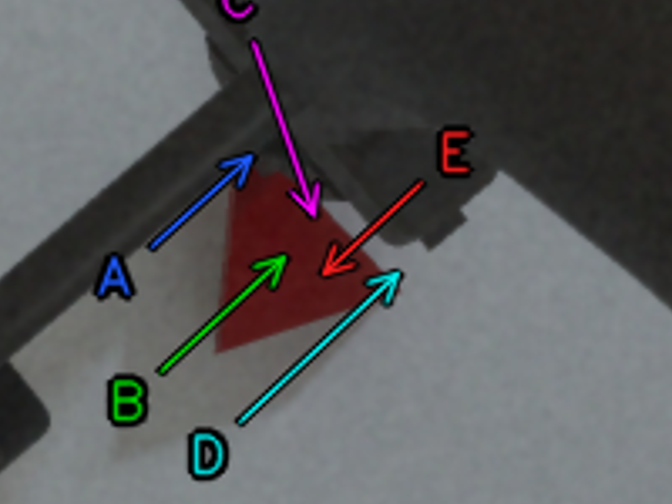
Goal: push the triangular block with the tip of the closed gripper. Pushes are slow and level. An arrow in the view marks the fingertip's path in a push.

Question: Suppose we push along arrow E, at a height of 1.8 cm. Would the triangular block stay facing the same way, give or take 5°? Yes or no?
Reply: No
